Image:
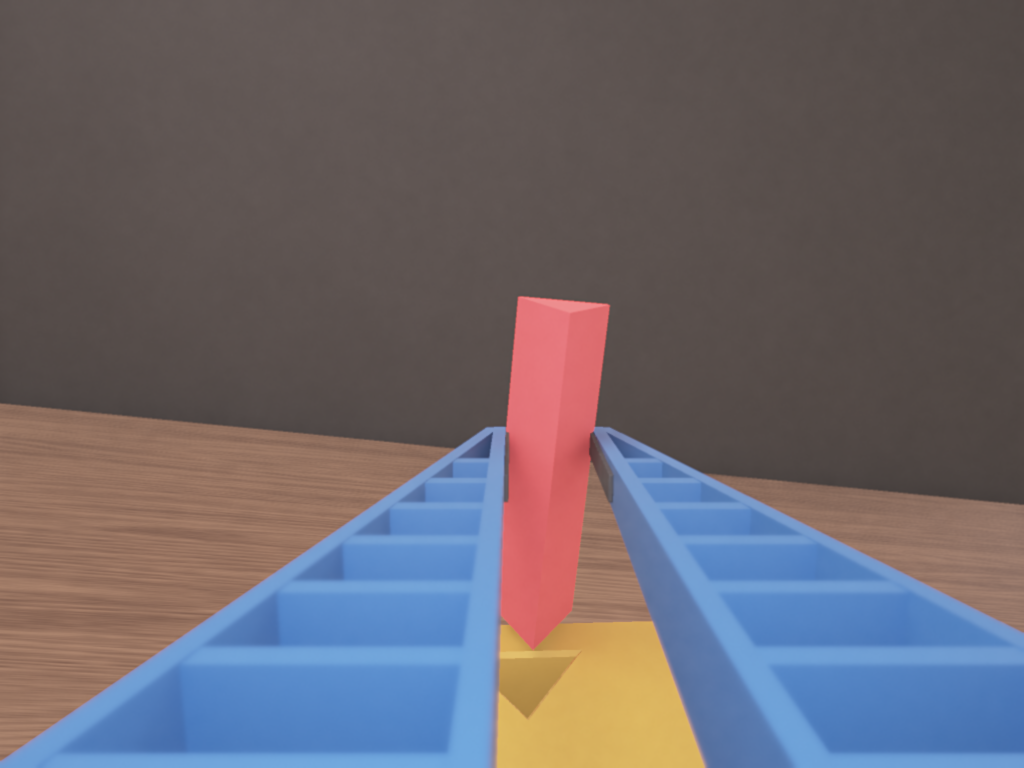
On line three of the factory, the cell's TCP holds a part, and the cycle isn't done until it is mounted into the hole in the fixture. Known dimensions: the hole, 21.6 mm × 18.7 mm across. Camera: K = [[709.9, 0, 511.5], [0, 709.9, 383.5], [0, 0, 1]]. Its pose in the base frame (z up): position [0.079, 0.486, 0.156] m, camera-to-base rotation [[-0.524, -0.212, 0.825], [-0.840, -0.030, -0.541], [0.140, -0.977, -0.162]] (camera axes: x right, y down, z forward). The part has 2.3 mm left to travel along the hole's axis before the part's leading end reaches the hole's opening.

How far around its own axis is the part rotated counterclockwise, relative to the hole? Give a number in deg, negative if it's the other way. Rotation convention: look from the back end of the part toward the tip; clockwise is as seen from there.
-3
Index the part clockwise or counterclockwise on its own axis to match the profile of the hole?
Counterclockwise
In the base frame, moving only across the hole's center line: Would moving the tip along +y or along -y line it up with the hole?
+y
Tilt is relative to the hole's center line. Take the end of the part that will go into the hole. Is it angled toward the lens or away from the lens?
Away from the lens
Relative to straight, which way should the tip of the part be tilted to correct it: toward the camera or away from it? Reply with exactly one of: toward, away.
toward
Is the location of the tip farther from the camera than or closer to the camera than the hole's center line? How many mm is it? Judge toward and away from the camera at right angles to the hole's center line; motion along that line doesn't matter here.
15.0 mm farther
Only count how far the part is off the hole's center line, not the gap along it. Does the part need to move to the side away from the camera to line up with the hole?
No
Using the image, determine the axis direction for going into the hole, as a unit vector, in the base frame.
[-0.07, -0.12, -0.99]
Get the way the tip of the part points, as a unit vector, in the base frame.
[0.05, -0.09, -0.99]
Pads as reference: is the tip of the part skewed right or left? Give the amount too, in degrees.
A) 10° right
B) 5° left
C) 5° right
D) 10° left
B
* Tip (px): x=531, y=620
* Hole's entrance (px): x=522, y=671
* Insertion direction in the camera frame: [0.00, 0.99, 0.17]
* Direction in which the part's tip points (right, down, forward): [-0.09, 0.96, 0.25]
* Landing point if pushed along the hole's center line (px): x=531, y=631
